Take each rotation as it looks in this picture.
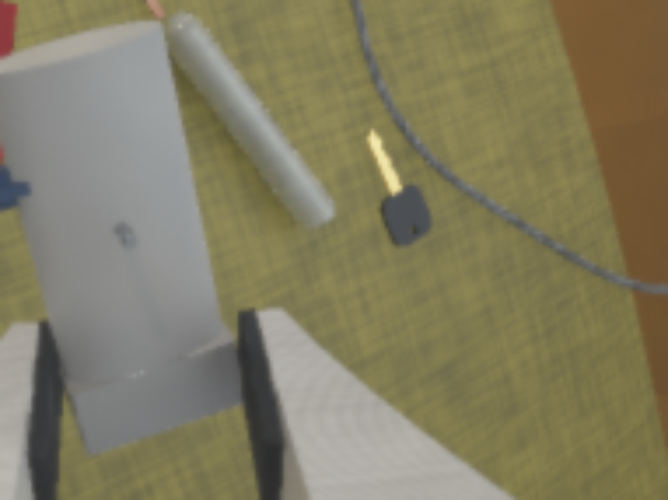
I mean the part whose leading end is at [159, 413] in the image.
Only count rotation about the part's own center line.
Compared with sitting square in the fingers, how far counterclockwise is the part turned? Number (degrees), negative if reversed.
15

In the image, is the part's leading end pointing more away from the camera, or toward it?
away
